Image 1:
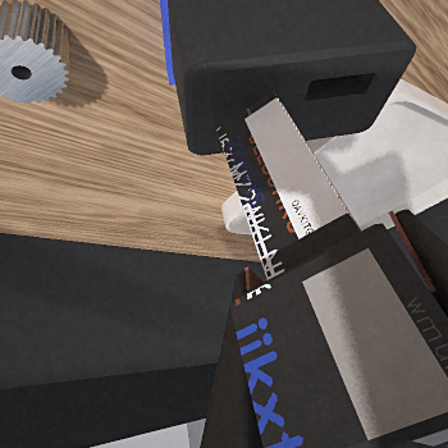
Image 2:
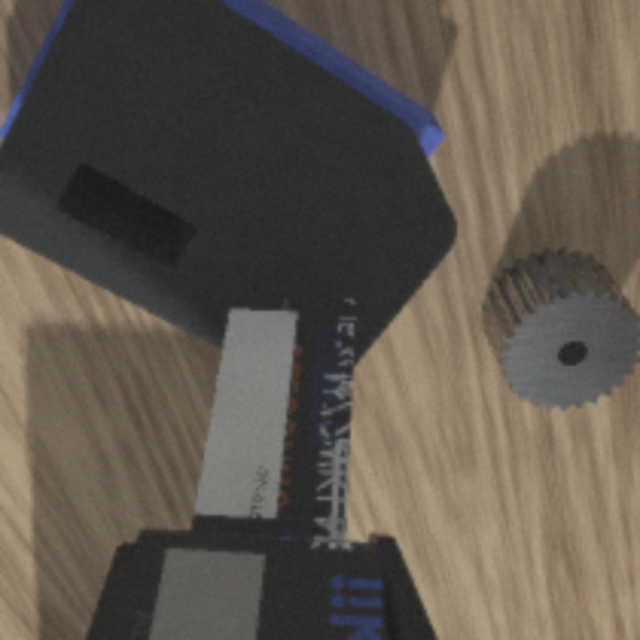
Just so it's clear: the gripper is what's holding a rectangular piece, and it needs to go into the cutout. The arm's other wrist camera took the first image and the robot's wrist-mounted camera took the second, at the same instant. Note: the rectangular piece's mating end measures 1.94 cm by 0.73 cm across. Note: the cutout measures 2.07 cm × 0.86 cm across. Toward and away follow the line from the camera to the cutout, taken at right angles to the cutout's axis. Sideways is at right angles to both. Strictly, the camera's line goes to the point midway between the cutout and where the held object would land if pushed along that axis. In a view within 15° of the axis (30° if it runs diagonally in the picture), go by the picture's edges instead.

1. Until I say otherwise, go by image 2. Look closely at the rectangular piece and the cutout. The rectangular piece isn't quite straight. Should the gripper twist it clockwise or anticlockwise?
clockwise
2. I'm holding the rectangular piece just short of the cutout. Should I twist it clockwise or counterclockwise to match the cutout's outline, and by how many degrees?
Clockwise, 34 degrees.
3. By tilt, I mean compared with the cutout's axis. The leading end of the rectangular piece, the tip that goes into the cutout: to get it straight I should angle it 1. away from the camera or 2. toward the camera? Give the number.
1
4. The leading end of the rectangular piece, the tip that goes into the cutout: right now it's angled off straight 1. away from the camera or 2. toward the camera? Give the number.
2
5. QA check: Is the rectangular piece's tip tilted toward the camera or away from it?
The tip is tilted 11° toward the camera.
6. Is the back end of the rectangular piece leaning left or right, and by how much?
Left, 6°
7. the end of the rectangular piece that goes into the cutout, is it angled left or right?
right
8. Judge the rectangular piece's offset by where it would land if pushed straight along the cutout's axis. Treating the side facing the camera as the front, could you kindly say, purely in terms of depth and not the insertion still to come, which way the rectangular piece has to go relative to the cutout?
Toward the front
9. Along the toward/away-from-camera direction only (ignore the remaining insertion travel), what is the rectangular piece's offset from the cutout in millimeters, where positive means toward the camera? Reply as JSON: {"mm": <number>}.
{"mm": -13}
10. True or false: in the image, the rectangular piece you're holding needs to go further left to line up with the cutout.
True
